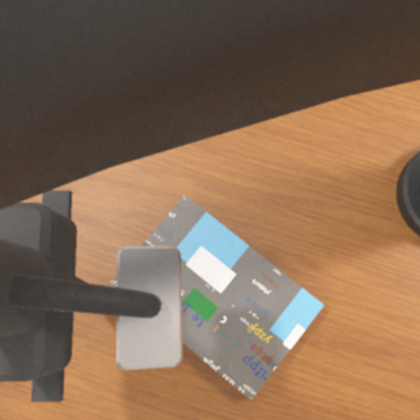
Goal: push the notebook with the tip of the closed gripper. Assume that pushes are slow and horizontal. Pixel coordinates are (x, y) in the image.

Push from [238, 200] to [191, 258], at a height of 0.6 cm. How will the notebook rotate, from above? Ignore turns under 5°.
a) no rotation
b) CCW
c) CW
b
